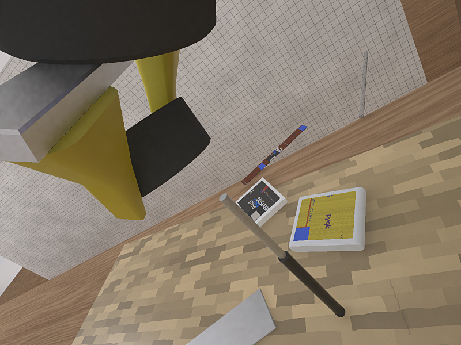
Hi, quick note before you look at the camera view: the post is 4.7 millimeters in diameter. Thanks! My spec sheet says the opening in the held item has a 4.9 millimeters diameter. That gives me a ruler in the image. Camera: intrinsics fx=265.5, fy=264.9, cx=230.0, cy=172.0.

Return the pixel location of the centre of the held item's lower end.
(167, 170)
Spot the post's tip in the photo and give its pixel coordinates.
(222, 197)
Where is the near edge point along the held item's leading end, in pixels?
(173, 177)
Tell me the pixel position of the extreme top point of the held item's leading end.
(210, 139)
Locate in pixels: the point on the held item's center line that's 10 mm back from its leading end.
(151, 150)
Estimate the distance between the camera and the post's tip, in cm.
12.9 cm
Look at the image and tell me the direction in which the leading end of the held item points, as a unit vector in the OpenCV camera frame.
[0.56, 0.79, 0.27]
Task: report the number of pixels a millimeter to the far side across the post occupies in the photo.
1.0
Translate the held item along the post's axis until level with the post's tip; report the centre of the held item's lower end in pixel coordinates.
(216, 215)
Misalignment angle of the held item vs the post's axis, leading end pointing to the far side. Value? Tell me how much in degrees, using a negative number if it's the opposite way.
-11
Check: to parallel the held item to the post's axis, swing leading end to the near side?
No
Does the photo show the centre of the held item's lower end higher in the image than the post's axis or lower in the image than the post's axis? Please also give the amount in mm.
8.3 mm lower
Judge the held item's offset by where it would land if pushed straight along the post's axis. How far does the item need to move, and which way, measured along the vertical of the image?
8.3 mm toward the top
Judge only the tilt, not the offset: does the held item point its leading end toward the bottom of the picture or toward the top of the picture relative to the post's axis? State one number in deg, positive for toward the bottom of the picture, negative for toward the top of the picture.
+9
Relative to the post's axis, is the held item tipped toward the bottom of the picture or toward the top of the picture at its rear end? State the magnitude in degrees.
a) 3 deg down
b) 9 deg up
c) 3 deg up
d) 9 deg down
b
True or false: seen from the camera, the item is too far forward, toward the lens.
True
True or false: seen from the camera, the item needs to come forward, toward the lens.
False
